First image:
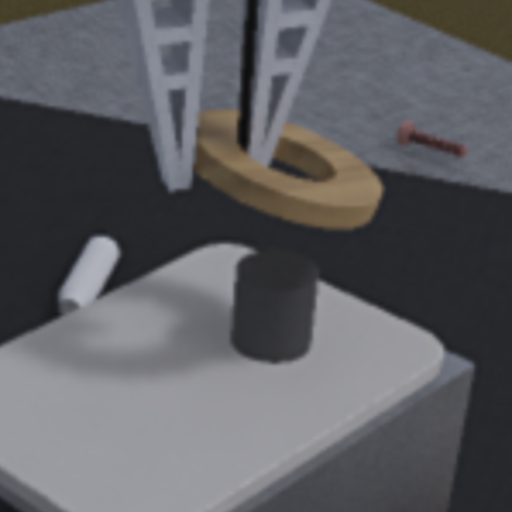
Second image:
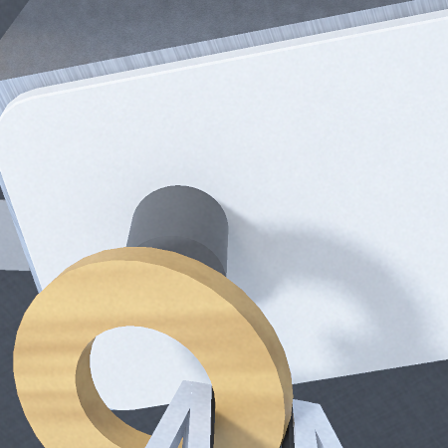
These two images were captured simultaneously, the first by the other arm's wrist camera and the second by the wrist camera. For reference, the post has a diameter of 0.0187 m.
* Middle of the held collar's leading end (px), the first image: (277,178)
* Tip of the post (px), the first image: (277,269)
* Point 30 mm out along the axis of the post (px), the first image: (288,146)
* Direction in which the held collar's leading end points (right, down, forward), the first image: [-0.29, 0.80, 0.52]
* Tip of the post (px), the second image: (173,282)
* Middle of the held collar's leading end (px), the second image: (156,375)
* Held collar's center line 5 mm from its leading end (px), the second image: (145,392)
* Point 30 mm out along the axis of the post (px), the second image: (158,392)
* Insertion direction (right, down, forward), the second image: [0.00, -0.45, 0.89]
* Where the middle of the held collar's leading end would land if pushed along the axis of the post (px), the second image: (166,302)
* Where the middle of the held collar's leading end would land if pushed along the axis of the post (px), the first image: (270,260)

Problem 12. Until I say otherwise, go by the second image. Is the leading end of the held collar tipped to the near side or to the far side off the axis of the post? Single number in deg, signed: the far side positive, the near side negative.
+4

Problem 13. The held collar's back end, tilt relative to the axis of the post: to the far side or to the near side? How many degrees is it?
Near side, 4 degrees

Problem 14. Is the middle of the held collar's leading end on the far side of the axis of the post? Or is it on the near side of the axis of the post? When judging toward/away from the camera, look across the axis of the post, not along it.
Far side

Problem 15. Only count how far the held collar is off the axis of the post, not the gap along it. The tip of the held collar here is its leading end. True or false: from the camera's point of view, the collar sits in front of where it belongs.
False

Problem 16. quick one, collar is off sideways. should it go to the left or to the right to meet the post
to the right

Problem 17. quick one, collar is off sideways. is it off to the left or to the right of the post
to the left

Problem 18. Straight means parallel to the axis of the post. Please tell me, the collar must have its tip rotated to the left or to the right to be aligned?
To the left.

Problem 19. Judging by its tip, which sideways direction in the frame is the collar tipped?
Right
